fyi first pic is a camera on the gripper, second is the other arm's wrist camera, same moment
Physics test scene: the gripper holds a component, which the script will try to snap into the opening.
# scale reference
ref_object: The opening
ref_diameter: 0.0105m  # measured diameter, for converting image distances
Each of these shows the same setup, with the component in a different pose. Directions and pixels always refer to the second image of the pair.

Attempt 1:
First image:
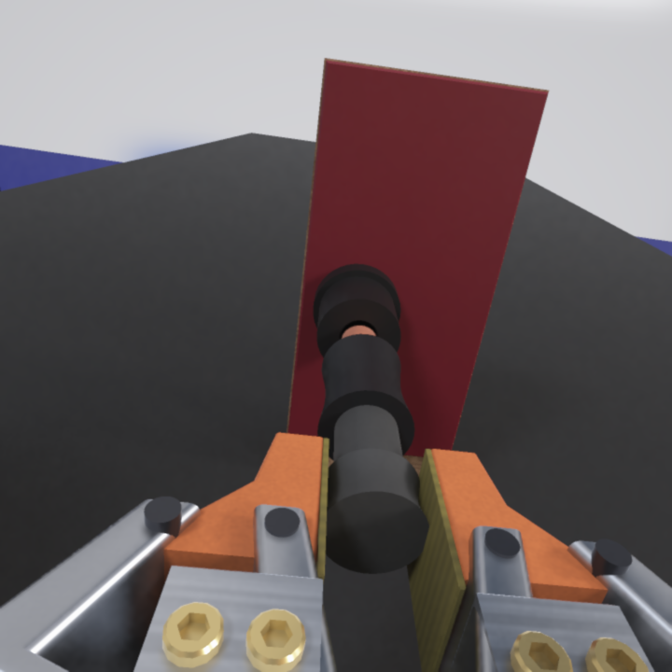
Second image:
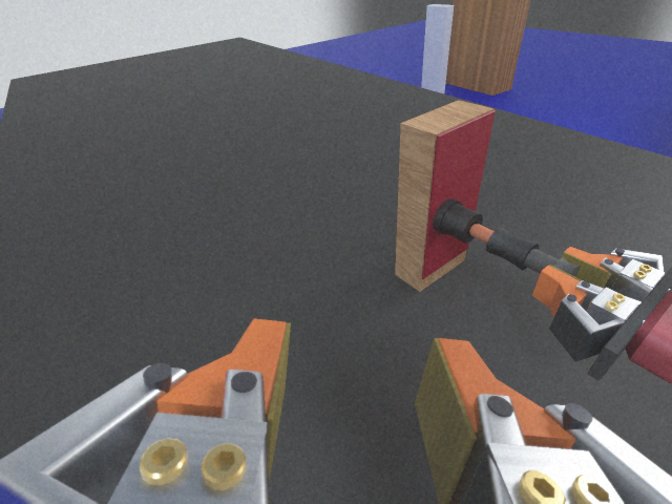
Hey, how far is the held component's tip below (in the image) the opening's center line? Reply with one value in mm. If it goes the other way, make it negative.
0
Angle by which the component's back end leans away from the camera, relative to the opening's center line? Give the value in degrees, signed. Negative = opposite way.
0
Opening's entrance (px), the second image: (472, 228)
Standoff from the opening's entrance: 0 mm

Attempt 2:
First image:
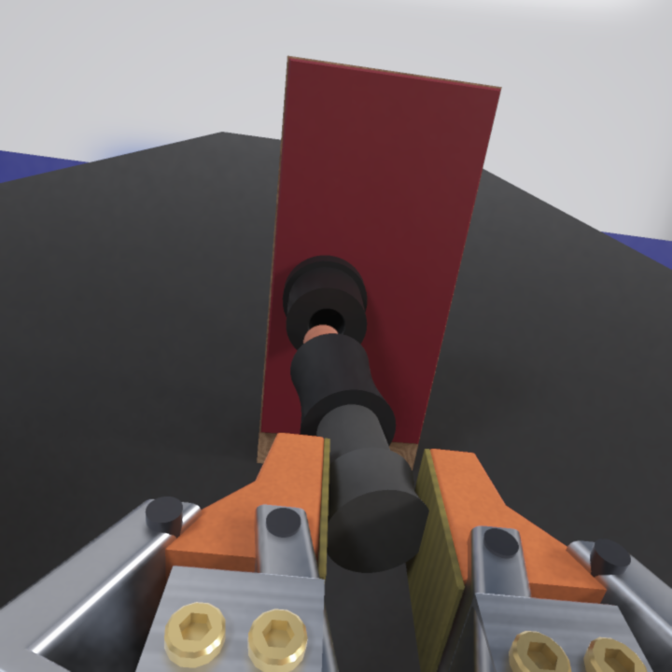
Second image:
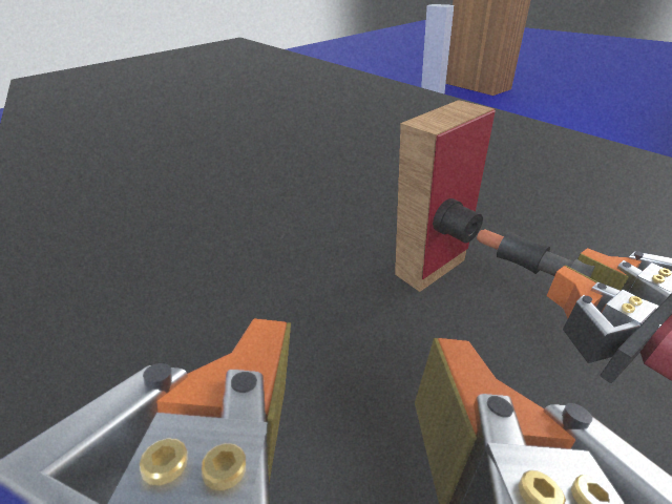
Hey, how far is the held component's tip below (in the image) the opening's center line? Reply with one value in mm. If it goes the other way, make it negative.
2
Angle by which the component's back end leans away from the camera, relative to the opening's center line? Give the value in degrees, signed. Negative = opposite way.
5
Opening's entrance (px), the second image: (472, 228)
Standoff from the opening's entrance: 7 mm
